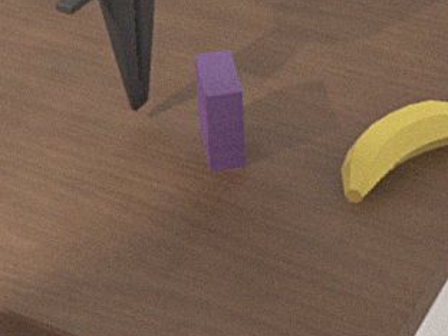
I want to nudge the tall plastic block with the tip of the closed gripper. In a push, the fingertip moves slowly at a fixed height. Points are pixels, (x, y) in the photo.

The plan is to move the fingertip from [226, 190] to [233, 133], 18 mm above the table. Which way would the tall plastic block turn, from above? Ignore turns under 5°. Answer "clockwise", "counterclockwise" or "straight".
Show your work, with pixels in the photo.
In the photo, it goes mostly up.
The center of mass is at [220, 110]. Projected to the push's height, it's at [221, 126].
The push's line passes right of the center of mass.
Pushing up, right of the center of mass, turns it counterclockwise.
Answer: counterclockwise
